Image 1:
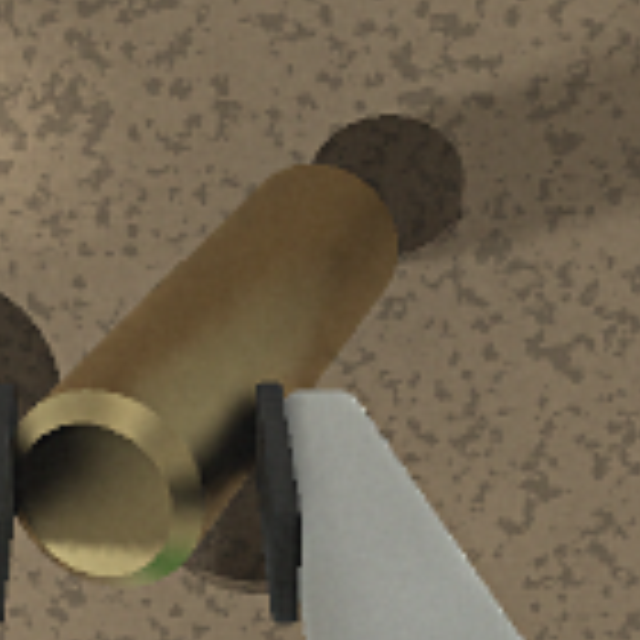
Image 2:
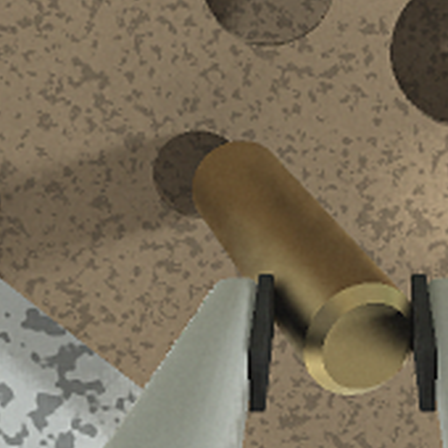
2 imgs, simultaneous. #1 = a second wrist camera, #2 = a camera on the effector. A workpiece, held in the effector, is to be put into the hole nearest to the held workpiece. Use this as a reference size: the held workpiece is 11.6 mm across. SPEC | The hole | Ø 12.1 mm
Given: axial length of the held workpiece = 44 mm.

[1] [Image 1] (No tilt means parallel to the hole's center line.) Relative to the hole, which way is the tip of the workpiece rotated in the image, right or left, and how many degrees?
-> Right, 20 degrees
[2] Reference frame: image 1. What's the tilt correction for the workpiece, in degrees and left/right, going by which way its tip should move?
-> 20° left
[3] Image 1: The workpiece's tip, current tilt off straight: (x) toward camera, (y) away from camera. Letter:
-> y
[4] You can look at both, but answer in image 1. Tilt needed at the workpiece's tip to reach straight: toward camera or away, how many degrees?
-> Toward, 8°
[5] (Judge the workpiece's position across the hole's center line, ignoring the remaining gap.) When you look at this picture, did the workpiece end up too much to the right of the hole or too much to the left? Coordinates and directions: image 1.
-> left
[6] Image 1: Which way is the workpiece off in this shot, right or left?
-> It's off to the left.
